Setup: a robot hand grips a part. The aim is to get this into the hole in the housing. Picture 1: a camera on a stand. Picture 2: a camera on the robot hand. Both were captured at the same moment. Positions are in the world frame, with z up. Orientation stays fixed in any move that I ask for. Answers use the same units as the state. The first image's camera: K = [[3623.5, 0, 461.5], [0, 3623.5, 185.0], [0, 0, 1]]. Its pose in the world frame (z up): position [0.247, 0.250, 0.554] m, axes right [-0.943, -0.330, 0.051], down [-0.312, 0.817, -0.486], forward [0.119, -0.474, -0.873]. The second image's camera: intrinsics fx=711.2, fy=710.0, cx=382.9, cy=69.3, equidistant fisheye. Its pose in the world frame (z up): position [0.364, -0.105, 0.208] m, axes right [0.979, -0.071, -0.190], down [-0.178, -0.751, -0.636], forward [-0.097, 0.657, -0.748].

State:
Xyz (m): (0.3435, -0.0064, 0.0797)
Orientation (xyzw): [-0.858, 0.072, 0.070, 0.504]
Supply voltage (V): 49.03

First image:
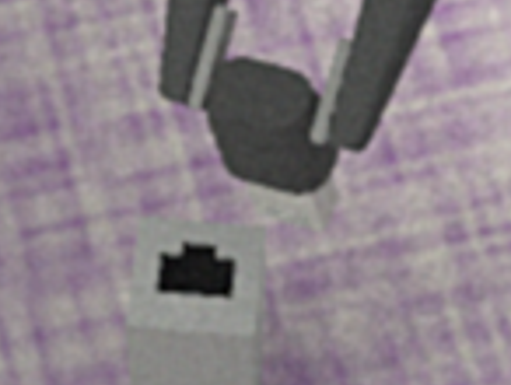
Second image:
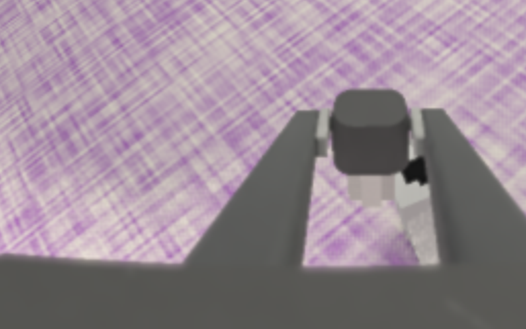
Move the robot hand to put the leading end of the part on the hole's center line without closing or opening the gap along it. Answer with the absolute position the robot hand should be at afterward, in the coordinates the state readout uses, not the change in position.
(0.3564, 0.0053, 0.0797)
